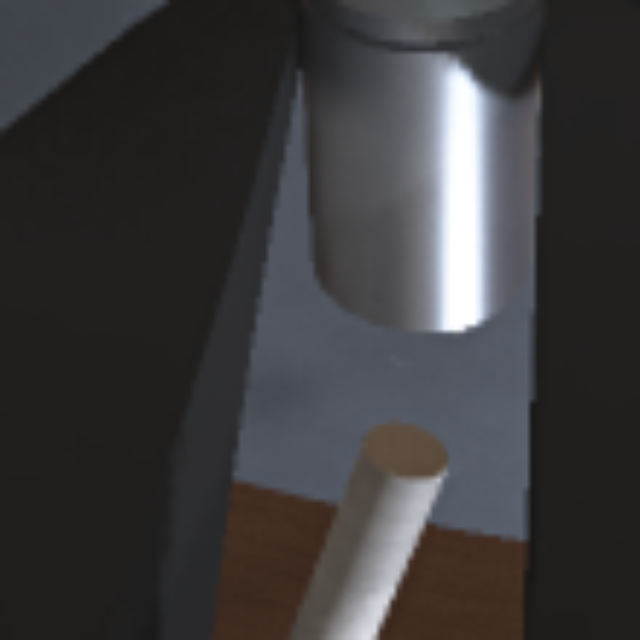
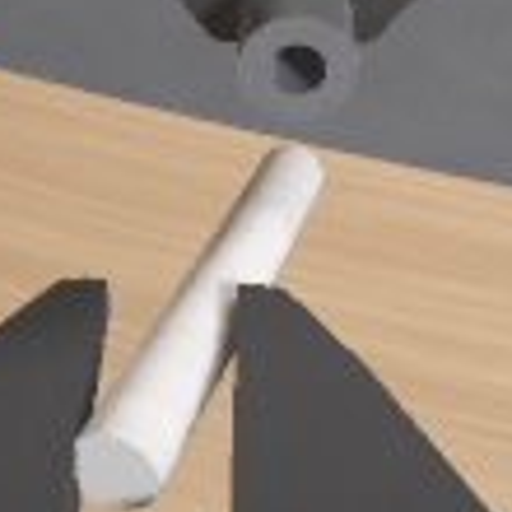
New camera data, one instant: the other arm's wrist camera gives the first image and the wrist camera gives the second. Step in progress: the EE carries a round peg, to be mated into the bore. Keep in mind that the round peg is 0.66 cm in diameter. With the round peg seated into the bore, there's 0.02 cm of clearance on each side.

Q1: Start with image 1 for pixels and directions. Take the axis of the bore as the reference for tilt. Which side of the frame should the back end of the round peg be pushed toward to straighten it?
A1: Right
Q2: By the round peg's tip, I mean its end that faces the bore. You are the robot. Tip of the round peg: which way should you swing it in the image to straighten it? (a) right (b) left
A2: b
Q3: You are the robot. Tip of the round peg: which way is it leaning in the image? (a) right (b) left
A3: a
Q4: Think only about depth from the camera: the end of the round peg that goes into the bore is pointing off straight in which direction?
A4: Away from the camera
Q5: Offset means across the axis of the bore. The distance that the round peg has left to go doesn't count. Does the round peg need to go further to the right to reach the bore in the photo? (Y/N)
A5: Y
